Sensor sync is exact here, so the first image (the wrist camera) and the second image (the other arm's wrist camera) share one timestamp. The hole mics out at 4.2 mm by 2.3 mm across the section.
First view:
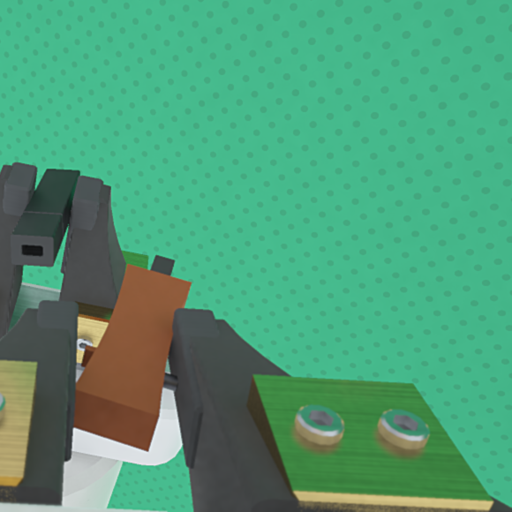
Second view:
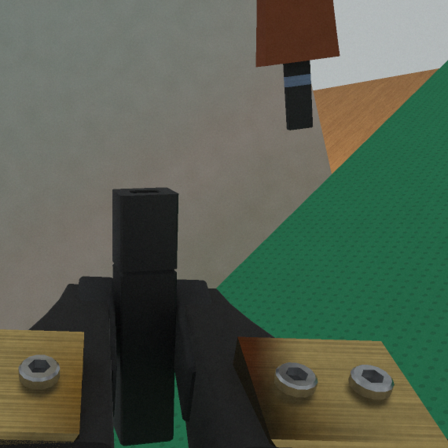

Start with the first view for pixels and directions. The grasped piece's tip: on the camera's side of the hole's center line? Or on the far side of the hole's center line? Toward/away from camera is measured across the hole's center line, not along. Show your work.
The first view: tip at (164, 261), hole at (32, 250)
The second view: tip at (299, 128), hole at (144, 191)
Let g be the gap along the axis, d the offset away from the first view's camera, and s the offset to the right in the first view
s ≈ 24.7 mm
In the first view it looks -8.0 mm out along the axis: 0.48 g + 0.86 d - 0.17 s = -8.0
In the second view it looks 10.0 mm out along the axis: 0.99 g - 0.15 d + 0.01 s = 10.0
Solving: g = 8.5 mm, d = -9.1 mm
So: Camera's side
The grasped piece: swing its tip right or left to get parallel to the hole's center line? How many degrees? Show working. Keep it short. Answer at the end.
Tip at (164, 261)
30 mm back along its center line: (133, 354)
If it were straight, that would be at (159, 357)
The difference has a component of 25.7 px left
At about 7.06 px/mm, that's 25.7 / 7.06 = 3.6 mm
Its rear end leans asin(3.6 / 30) = 7° that way, so its tip points right
So: Left, 7°
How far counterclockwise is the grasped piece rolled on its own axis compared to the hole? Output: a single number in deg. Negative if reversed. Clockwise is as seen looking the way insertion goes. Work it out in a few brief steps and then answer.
Across its tip, its midline runs from (154, 258) to (174, 264)
Matched to the hole, that would run from (154, 259) to (174, 262)
So it's rolled about 10° clockwise
So: -10
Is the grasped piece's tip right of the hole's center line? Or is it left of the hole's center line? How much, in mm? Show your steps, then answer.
Tip at (164, 261), hole at (32, 250)
Gap along the axis ≈ 8.5 mm
Pushed straight in, it lands at (165, 241)
Its miss has a component of 126.7 px right
Scale that way ≈ 5.13 px/mm
Offset = 126.7 / 5.13 = 24.7 mm
So: Right, 24.7 mm
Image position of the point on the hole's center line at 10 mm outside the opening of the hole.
(21, 274)
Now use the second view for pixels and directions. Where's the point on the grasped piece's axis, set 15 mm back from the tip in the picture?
(294, 29)
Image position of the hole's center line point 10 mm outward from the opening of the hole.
(145, 122)
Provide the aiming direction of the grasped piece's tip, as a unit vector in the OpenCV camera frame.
[0.13, 0.96, 0.24]
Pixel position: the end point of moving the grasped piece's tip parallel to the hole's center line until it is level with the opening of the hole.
(296, 182)
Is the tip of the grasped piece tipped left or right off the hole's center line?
Right
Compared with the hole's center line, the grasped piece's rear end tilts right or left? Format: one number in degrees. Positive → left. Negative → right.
7
